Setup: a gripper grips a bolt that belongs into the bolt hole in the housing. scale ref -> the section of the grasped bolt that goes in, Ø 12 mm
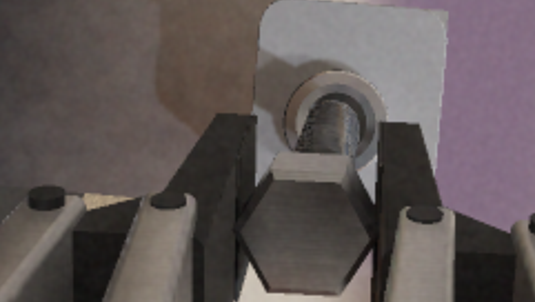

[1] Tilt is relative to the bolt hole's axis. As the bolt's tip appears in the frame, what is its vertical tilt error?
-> Tip tilted up
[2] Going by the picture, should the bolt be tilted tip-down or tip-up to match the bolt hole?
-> tip-down
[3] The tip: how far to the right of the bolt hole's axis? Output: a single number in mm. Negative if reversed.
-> -1
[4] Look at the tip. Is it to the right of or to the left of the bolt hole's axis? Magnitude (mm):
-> left, 1 mm
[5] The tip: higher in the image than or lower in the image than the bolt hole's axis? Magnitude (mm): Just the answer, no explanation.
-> 0 mm
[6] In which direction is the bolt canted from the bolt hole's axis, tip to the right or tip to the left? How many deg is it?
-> right, 1 degree
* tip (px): (332, 126)
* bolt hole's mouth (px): (335, 123)
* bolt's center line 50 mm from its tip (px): (316, 188)
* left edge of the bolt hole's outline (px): (305, 123)
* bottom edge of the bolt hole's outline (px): (335, 154)
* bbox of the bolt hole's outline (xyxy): [305, 92, 366, 154]
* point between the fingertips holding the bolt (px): (315, 184)
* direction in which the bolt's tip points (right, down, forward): [0.03, -0.14, 0.99]
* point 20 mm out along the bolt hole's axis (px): (332, 128)
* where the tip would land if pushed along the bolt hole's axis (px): (332, 125)
